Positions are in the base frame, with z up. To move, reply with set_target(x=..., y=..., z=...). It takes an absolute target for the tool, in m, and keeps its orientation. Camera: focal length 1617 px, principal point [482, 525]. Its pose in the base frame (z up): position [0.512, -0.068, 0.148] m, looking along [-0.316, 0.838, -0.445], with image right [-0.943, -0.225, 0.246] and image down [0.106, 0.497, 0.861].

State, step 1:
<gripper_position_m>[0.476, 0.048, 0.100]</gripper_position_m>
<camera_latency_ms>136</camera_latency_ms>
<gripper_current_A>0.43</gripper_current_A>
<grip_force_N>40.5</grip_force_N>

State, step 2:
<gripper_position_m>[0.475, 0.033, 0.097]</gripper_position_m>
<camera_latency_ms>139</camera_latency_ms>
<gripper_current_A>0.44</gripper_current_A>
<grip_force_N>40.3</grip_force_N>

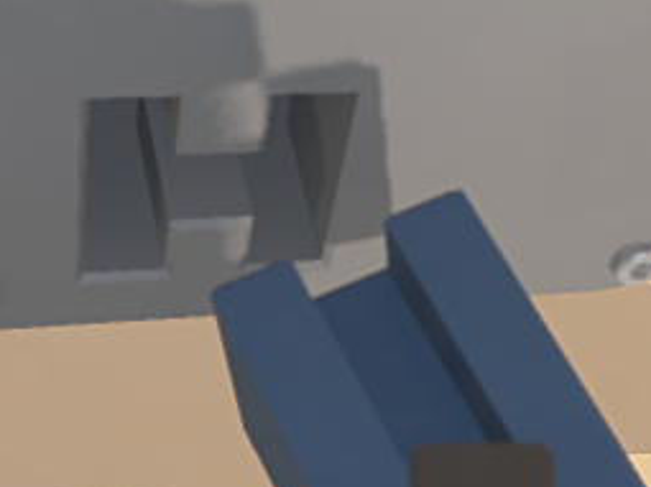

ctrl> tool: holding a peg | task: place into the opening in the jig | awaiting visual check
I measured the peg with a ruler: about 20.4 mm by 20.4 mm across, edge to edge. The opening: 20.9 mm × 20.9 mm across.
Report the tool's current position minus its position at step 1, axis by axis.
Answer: [-0.001, -0.015, -0.003]
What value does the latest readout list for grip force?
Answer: 40.3 N
